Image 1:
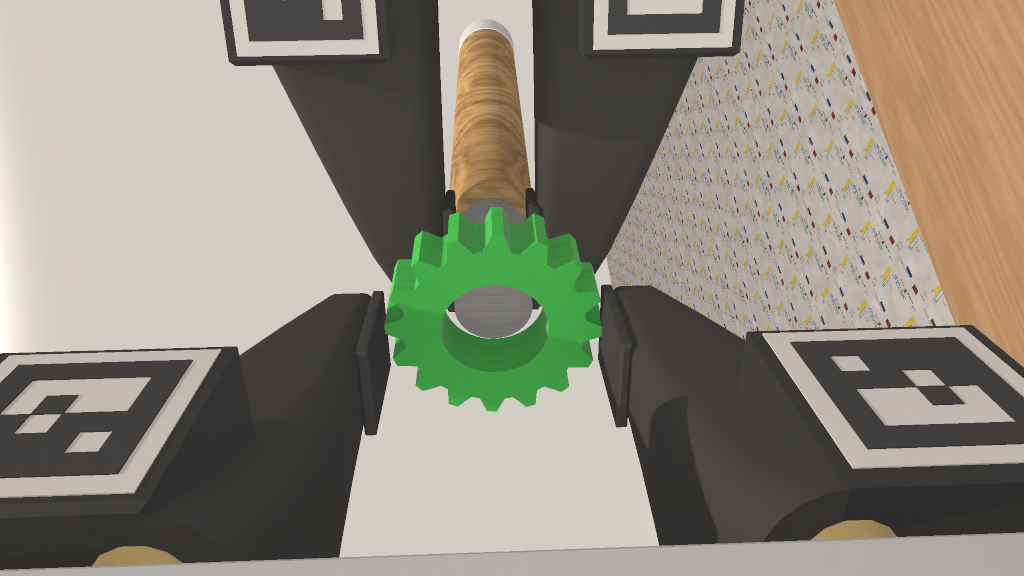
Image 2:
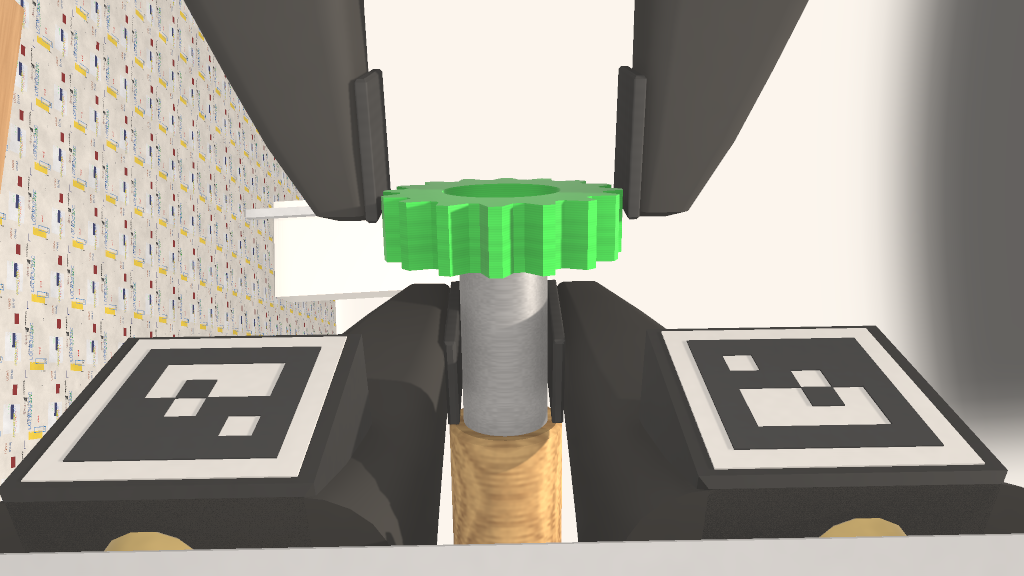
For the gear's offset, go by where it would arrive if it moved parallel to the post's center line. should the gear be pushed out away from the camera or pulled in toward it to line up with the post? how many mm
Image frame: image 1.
pushed out away from the camera, 1.6 mm
